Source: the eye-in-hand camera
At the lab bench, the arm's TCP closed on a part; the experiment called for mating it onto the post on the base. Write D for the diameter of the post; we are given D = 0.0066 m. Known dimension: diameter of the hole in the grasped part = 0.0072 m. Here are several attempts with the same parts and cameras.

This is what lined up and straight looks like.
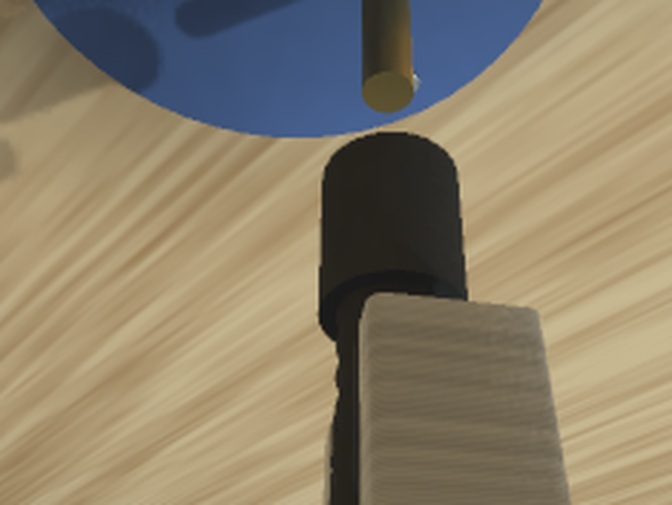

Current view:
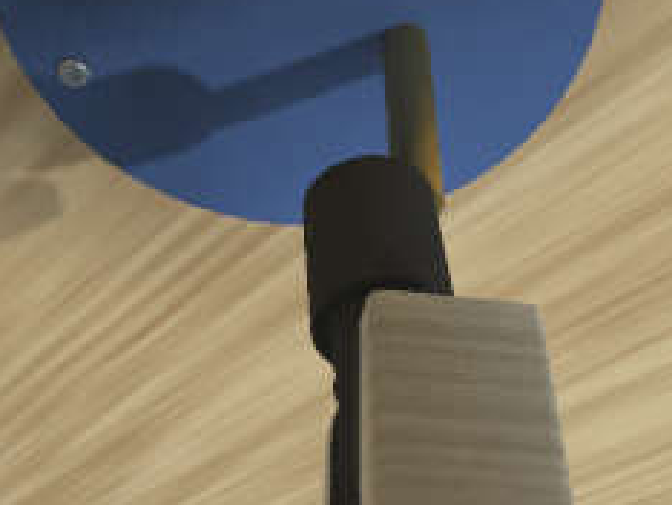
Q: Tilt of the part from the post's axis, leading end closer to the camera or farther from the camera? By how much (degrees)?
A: 4 deg farther
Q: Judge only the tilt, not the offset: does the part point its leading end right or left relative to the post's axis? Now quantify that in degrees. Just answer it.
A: 4 deg left
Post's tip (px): (417, 205)

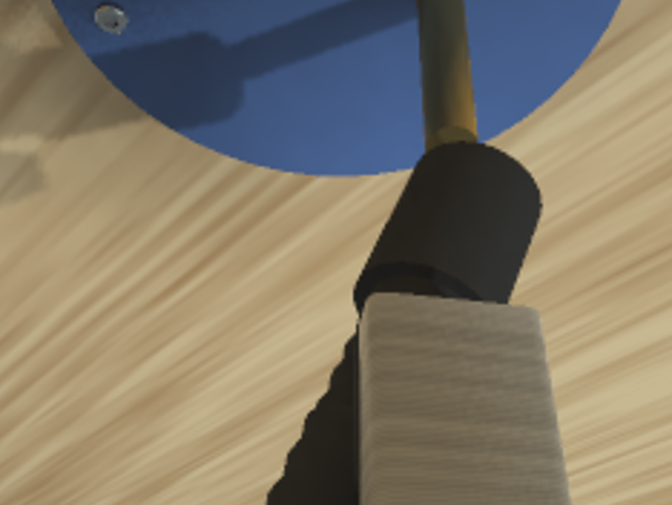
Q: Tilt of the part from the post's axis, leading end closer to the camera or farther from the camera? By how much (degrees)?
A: 7 deg farther
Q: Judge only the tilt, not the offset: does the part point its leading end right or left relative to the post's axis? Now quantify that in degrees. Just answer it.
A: 20 deg right
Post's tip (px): (451, 146)

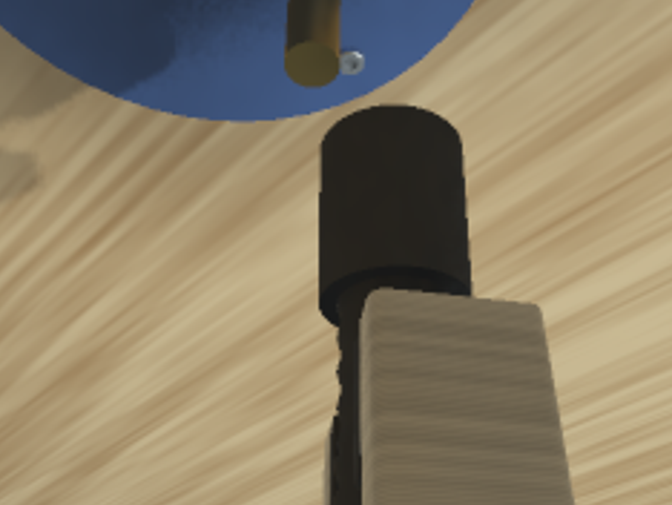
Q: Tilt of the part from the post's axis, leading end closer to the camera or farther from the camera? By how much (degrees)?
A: 8 deg closer
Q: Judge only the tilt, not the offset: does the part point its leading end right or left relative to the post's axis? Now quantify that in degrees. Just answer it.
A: 1 deg left
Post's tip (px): (311, 65)

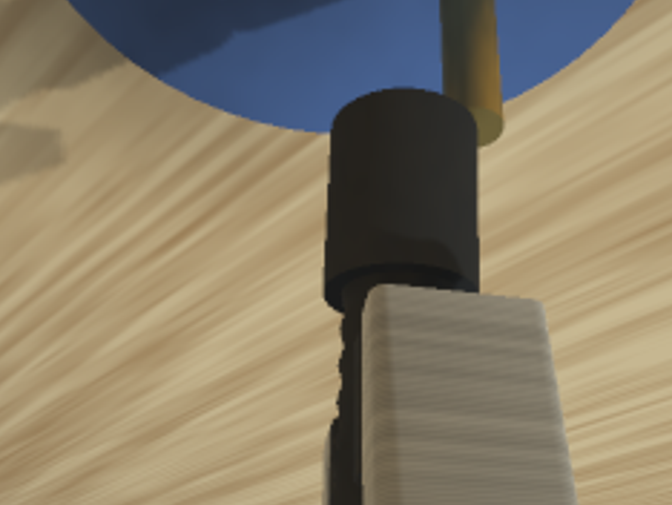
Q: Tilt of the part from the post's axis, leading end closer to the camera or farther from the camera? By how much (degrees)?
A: 7 deg closer
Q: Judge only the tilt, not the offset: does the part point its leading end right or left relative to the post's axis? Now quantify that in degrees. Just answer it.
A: 2 deg right
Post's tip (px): (473, 128)

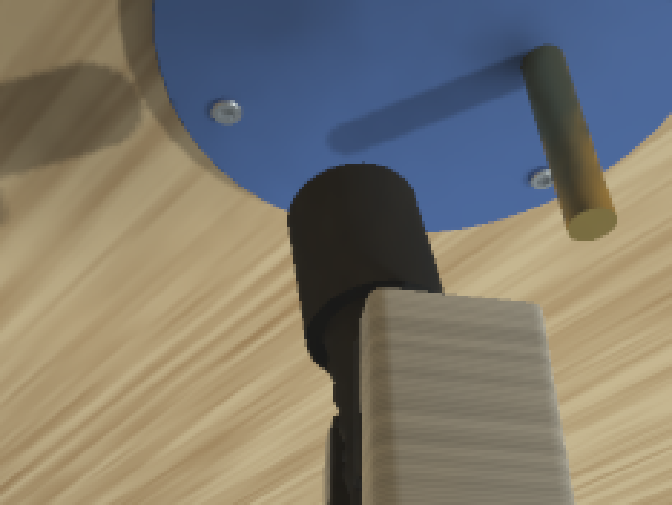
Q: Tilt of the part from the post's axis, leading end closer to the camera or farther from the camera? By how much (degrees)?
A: 7 deg farther
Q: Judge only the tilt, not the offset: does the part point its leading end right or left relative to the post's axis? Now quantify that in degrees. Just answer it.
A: 5 deg left
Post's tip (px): (592, 225)

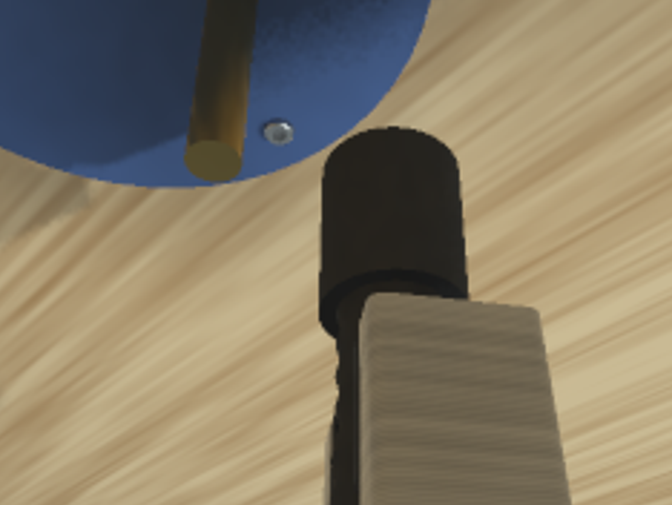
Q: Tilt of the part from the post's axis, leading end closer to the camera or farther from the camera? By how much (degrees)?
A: 1 deg closer
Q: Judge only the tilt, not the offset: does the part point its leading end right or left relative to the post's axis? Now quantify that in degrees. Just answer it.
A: 0 deg
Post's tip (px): (213, 161)

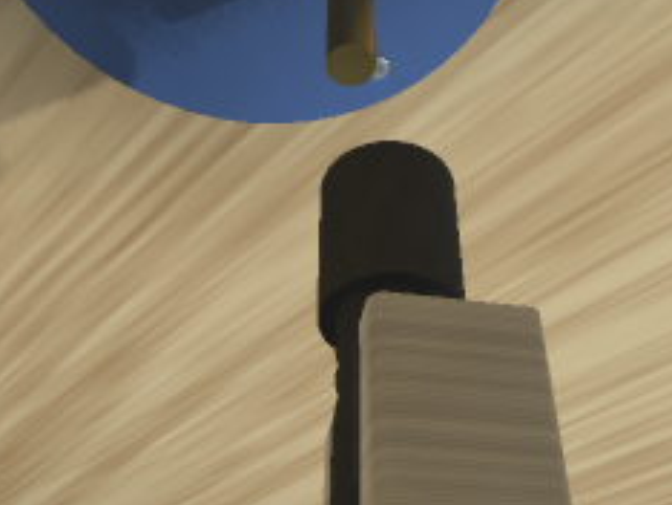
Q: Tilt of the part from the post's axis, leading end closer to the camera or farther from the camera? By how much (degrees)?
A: 1 deg farther
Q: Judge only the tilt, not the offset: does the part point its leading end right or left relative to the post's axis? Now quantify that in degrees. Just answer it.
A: 0 deg
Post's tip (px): (350, 65)
